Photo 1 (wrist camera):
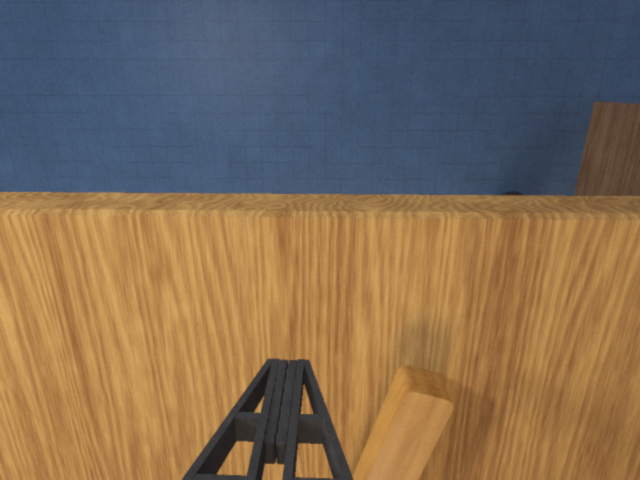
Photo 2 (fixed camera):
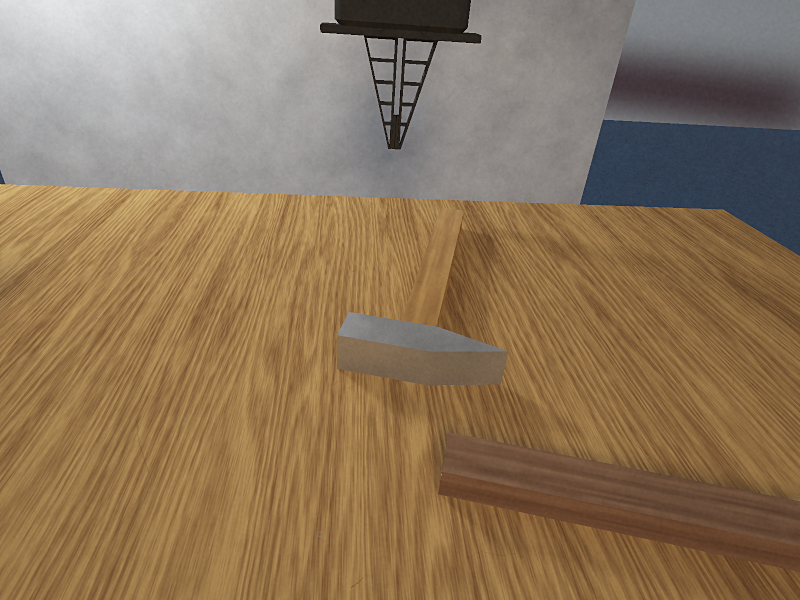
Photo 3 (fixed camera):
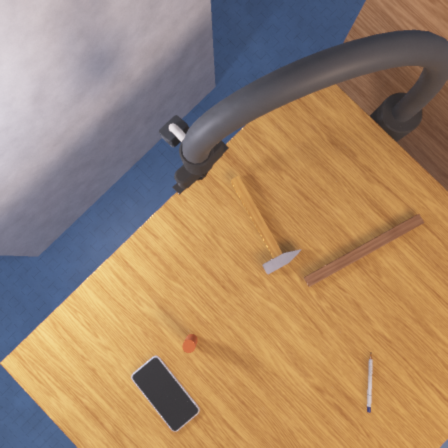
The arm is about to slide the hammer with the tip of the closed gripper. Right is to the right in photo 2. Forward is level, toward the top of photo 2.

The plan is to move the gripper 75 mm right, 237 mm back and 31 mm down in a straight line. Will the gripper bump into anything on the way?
No.
